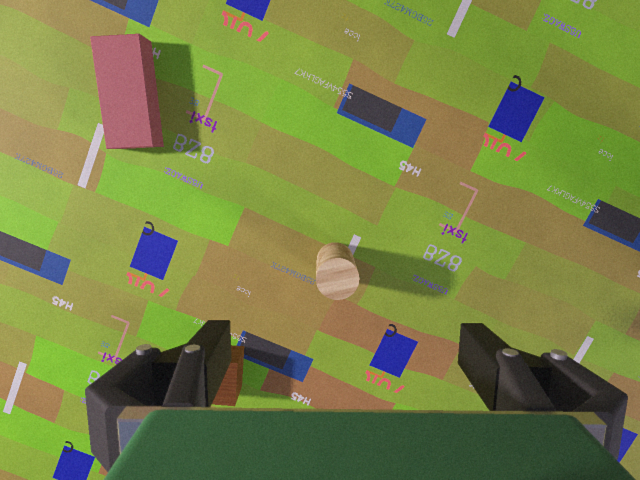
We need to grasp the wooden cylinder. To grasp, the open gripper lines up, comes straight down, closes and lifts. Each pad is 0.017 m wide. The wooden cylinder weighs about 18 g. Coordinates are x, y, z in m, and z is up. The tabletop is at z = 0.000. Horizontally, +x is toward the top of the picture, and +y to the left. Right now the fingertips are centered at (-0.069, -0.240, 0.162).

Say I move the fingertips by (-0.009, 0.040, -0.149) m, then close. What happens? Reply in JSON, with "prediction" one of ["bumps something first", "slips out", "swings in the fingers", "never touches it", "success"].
{"prediction": "bumps something first"}

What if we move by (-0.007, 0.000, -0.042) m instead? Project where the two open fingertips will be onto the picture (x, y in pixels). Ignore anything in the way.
(249, 317) and (431, 319)

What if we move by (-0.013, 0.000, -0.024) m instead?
(243, 345) and (440, 348)

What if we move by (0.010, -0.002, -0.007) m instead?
(239, 309) and (461, 312)
